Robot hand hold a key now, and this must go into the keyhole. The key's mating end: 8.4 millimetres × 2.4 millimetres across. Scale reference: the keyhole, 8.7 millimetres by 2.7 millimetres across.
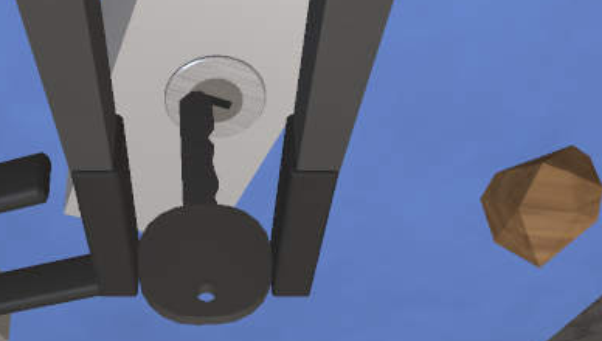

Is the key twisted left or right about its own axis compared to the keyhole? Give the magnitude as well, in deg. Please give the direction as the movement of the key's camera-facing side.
Left, 21°
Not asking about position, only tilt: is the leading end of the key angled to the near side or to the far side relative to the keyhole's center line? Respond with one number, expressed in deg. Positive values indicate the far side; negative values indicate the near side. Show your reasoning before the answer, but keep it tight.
If it were straight, the key would be seen about 41° from end-on
It's seen about 45° from end-on
Its tail end leans 45 - 41 = 4° to the far side, so its leading end points to the near side
=> -4
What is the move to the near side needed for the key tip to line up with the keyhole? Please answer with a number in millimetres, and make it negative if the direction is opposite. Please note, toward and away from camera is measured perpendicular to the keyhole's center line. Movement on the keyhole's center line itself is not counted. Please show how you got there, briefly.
Leading end at [196, 94], keyhole at [215, 101]
Gap along the axis ≈ 9.4 mm
Pushed straight in, it lands at [195, 68]
Its miss has a component of 33.6 px to the near side
Scale that way ≈ 3.23 px/mm
Offset = 33.6 / 3.23 = 10.4 mm
=> -10.4
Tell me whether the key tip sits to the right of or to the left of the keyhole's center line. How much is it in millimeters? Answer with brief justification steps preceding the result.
Leading end at [196, 94], keyhole at [215, 101]
Gap along the axis ≈ 9.4 mm
Pushed straight in, it lands at [195, 68]
Its miss has a component of 18.4 px left
Scale that way ≈ 3.99 px/mm
Offset = 18.4 / 3.99 = 4.6 mm
=> Left, 4.6 mm
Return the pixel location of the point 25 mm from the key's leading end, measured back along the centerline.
[200, 177]
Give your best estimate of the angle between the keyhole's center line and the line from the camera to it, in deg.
41°
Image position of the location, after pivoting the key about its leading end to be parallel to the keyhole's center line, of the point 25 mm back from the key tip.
[198, 172]
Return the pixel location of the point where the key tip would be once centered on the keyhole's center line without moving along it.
[216, 127]
